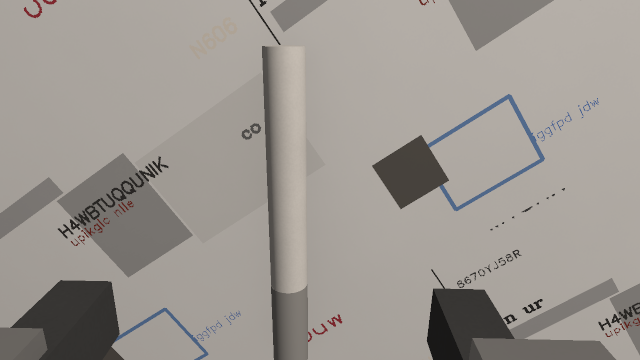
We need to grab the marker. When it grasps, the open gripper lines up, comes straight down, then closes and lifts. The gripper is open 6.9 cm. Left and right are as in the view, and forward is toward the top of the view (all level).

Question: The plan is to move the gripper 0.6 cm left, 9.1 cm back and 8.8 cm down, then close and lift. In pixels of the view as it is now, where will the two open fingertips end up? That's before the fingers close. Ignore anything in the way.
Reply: [216, 356] and [359, 359]

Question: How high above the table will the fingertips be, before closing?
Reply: 0.5 cm

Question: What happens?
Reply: It's held firmly, and lifts cleanly.

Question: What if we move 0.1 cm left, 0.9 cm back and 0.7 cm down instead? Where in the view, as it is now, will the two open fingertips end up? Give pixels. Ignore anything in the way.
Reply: [133, 320] and [416, 326]

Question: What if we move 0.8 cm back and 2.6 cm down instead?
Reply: [163, 275] and [405, 280]
